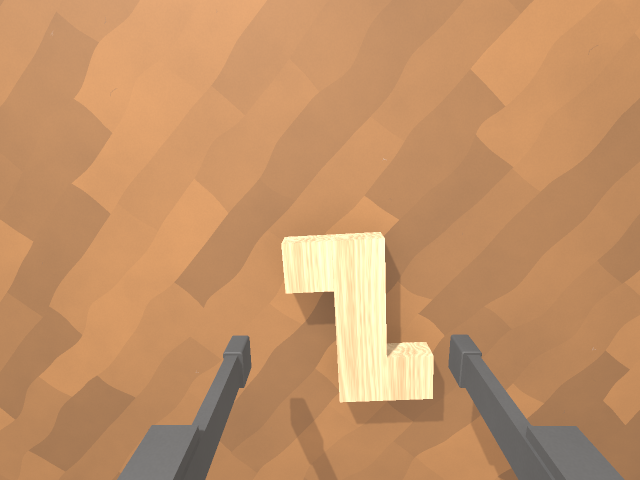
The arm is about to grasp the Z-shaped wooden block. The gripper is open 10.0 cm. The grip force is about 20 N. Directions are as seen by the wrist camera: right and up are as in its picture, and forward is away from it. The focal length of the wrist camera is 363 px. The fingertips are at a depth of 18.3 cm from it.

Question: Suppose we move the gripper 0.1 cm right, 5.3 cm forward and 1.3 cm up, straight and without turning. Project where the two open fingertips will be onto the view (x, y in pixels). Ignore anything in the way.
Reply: (267, 306) and (421, 305)

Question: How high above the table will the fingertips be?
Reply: -1.9 cm

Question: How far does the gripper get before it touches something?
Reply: About 3.6 cm
